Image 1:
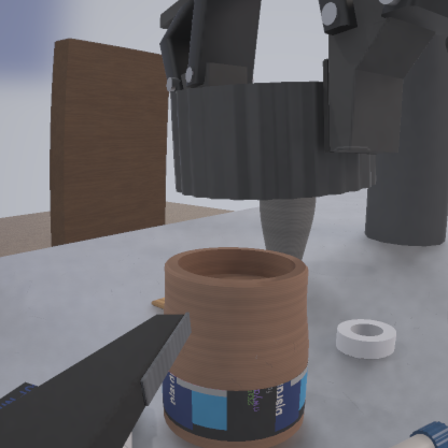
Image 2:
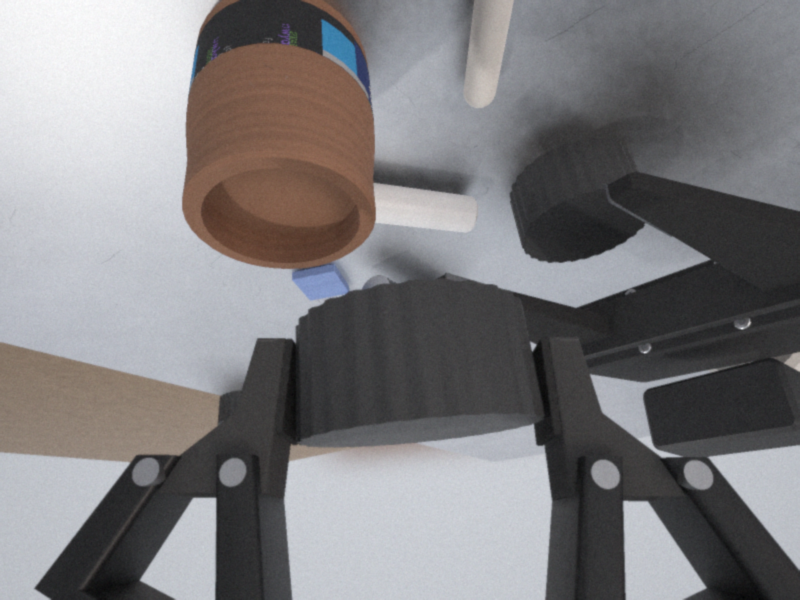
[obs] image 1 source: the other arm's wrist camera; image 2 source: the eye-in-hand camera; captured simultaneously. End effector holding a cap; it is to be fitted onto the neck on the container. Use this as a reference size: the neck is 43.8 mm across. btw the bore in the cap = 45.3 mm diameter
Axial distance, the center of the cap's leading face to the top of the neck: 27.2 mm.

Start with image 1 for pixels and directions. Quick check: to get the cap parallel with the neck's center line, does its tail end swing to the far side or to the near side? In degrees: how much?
Far side, 2°
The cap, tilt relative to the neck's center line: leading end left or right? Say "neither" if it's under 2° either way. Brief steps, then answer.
Leading end at [275, 182]
20 mm back along its center line: [272, 101]
If it were straight, that would be at [279, 101]
The difference has a component of 7.0 px left
At about 4.14 px/mm, that's 7.0 / 4.14 = 1.7 mm
Its tail end leans asin(1.7 / 20) = 5° that way, so its leading end points right
Final answer: Right
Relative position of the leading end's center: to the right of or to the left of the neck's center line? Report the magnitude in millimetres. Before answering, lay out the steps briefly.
Leading end at [275, 182], neck at [236, 262]
Gap along the axis ≈ 27.2 mm
Pushed straight on, it lands at [271, 289]
Its miss has a component of 35.1 px right
Scale that way ≈ 3.58 px/mm
Offset = 35.1 / 3.58 = 9.8 mm
Final answer: Right, 9.8 mm
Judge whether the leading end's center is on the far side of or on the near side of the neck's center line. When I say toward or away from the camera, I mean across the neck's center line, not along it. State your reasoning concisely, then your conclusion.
Image 1: leading end at [275, 182], neck at [236, 262]
Image 2: leading end at [409, 325], neck at [283, 222]
Let g be the gap along the axis, d the offset away from image 1's camera, and s the offset to the right in image 1
s ≈ 9.8 mm
In image 1 it looks 19.8 mm out along the axis: 0.97 g + 0.26 d - 0.01 s = 19.8
In image 2 it looks 27.1 mm across the axis (right is positive): -0.96 d + 0.3 s = 27.1
Solving: g = 27.3 mm, d = -25.2 mm
Final answer: Near side
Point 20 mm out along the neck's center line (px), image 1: [238, 197]
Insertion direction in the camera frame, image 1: [-0.05, 0.99, 0.15]
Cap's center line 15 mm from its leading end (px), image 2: [416, 393]
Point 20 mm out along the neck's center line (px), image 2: [282, 297]
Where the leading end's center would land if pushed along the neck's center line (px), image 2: [397, 224]
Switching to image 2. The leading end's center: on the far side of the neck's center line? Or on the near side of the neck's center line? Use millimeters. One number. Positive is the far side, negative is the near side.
2.2
